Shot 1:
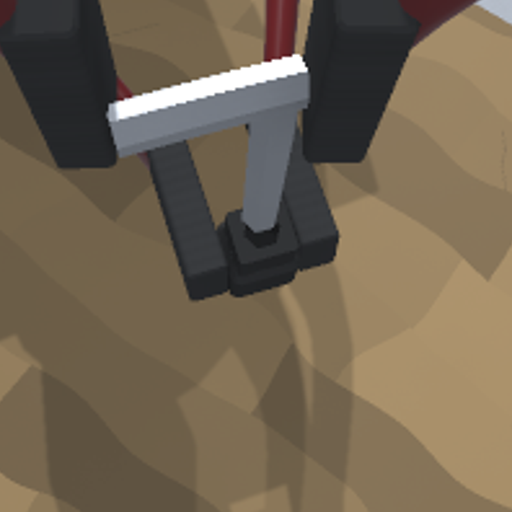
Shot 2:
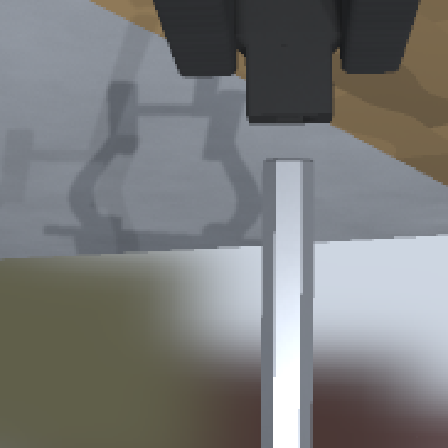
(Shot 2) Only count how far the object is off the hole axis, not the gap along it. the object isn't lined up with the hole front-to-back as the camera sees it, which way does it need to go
back, away from the camera
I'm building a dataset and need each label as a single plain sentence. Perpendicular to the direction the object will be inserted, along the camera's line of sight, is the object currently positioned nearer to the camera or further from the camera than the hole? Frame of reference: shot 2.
It is positioned nearer to the camera.
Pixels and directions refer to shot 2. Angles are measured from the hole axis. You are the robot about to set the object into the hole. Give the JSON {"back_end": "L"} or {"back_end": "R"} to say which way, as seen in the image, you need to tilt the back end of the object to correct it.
{"back_end": "R"}
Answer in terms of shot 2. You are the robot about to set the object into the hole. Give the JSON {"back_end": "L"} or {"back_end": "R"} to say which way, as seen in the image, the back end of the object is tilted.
{"back_end": "L"}
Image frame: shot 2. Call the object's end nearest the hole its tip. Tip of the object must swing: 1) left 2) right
1
